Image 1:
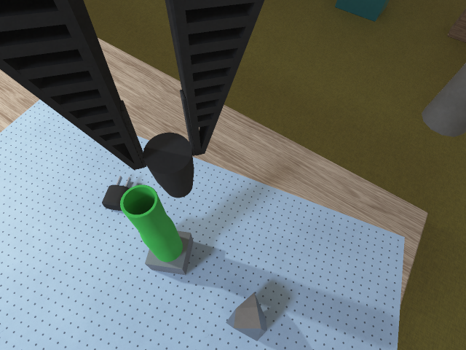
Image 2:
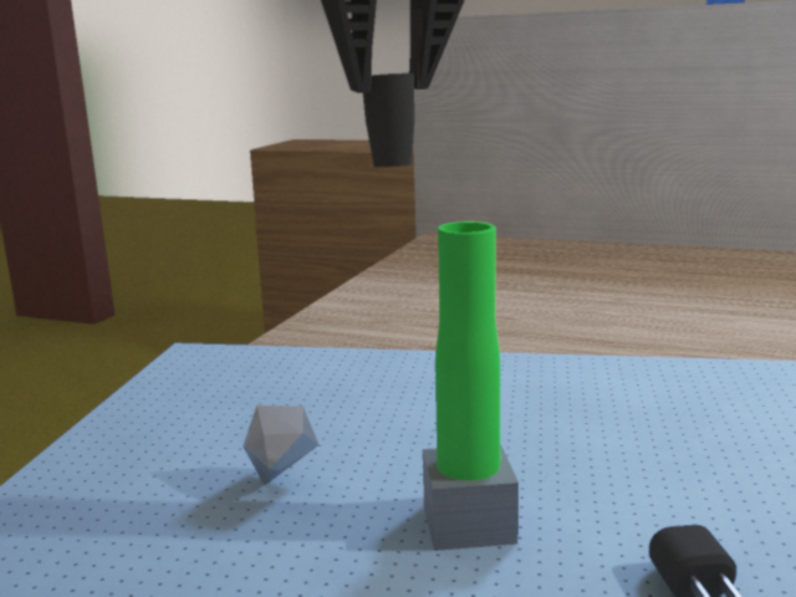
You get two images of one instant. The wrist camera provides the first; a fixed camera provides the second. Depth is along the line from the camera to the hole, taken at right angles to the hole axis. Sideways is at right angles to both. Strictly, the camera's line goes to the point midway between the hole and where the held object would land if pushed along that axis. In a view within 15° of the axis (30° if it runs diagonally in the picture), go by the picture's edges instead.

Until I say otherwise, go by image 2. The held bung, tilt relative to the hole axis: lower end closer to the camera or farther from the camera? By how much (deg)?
5° closer
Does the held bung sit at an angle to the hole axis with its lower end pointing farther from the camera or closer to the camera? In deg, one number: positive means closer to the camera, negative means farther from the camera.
5
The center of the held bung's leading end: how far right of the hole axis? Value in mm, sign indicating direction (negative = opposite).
-32
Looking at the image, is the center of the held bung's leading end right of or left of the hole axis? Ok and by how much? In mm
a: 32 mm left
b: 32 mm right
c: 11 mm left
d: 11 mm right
a
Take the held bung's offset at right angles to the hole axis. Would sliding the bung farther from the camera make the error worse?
No
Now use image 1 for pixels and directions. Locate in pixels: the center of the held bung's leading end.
(179, 185)
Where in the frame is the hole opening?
(139, 200)
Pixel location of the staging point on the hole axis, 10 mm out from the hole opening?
(135, 194)
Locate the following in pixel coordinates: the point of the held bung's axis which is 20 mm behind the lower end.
(173, 170)
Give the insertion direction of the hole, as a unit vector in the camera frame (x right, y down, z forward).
[-0.05, 0.51, 0.86]
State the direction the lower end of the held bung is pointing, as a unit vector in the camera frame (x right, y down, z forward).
[-0.06, 0.42, 0.90]
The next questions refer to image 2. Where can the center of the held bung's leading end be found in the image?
(392, 165)
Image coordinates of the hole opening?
(466, 227)
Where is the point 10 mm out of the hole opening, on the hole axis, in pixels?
(466, 205)
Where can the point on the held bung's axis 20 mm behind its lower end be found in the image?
(390, 119)
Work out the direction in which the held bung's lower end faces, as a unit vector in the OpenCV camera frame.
[0.06, 0.98, 0.20]
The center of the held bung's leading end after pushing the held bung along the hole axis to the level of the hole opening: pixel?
(395, 231)
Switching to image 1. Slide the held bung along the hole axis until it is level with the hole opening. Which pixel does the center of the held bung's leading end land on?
(184, 205)
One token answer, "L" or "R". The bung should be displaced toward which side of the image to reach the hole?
L
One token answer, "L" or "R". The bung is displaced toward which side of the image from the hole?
R
